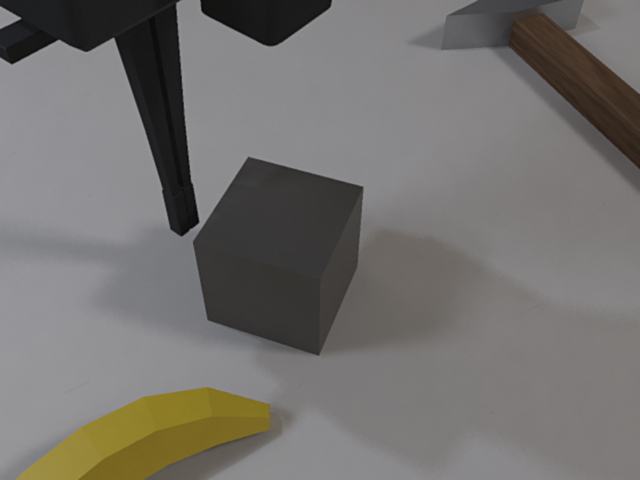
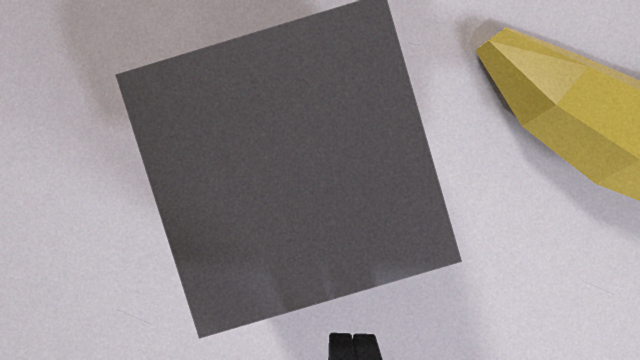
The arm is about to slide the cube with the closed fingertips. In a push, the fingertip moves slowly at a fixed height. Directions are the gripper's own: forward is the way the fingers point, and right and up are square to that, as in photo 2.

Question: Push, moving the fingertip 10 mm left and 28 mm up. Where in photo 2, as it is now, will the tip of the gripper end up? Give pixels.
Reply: [318, 242]

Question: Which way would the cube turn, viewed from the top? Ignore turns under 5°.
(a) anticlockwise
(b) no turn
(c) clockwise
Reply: b

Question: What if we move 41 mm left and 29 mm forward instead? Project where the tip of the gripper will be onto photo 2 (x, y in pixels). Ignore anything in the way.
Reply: [222, 308]

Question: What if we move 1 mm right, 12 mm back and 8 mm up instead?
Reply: [359, 335]

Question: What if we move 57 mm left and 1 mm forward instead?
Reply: [140, 338]

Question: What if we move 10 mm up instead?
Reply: [353, 311]
